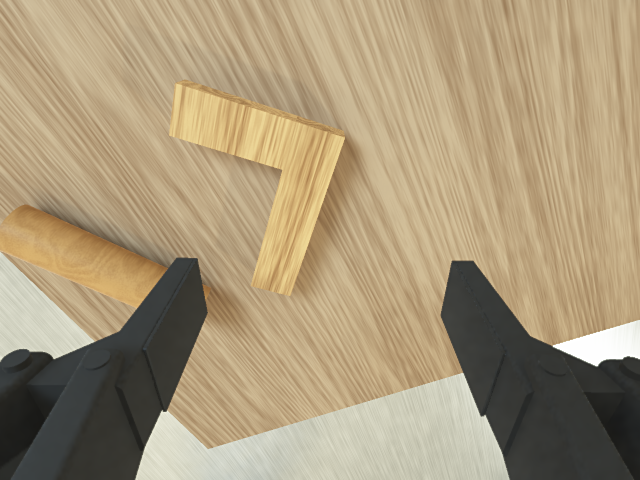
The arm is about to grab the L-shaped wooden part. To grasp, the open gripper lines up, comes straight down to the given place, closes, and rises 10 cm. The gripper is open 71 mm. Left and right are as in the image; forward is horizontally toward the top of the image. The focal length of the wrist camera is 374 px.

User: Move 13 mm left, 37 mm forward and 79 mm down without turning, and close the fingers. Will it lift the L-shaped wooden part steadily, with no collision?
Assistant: No.

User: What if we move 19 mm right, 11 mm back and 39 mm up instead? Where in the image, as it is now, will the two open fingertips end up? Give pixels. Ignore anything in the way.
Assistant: (248, 436) and (578, 441)
